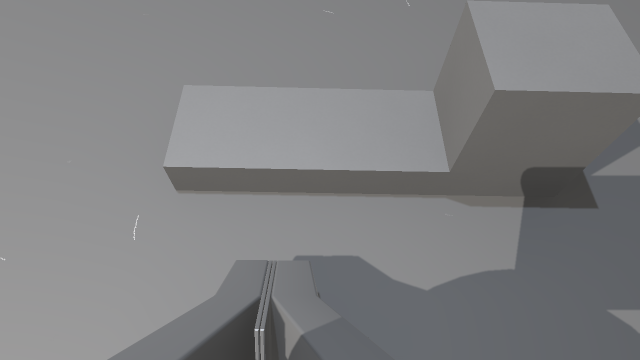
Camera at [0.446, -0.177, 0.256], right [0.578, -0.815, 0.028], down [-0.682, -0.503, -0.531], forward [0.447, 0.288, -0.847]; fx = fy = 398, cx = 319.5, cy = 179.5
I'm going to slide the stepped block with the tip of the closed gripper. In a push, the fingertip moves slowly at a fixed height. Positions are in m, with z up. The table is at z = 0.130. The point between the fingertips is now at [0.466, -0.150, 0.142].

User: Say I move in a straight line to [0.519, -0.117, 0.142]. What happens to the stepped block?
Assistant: It slides, and turns clockwise by about 20° (seen from above).
